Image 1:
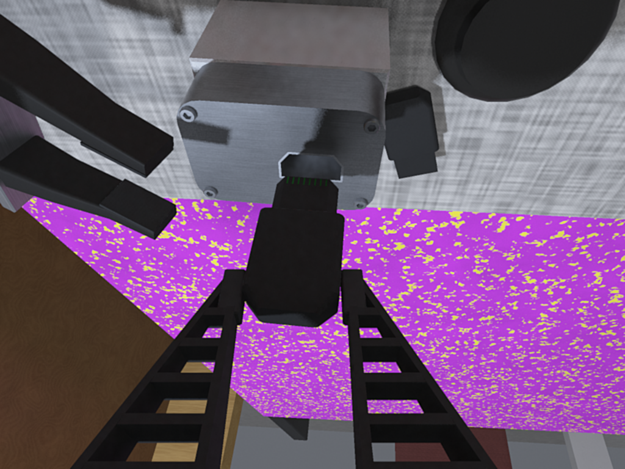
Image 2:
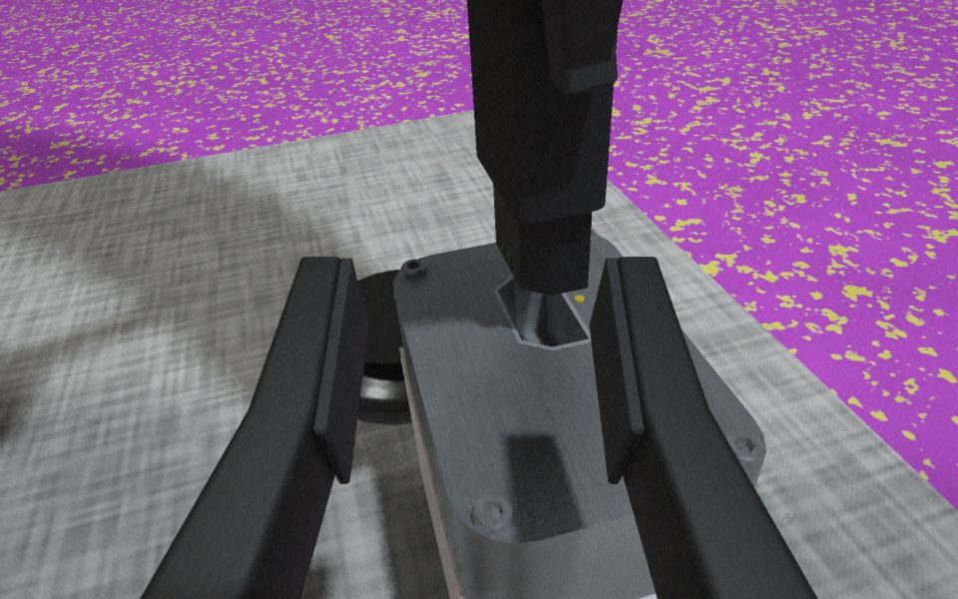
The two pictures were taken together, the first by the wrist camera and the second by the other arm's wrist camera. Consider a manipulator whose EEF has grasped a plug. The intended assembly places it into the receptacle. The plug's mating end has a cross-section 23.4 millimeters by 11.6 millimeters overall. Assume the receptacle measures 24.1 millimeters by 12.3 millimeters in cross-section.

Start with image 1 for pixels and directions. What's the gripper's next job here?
It's lined up and straight, so push it straight in.
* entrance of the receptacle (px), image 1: [310, 167]
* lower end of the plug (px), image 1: [307, 188]
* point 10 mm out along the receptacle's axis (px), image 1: [308, 185]
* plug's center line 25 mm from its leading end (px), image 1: [299, 241]
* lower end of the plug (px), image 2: [536, 260]
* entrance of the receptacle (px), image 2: [538, 308]
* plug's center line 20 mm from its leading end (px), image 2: [536, 165]
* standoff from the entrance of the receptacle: 12 mm
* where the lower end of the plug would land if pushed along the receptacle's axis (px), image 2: [536, 308]
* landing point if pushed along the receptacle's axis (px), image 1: [310, 166]
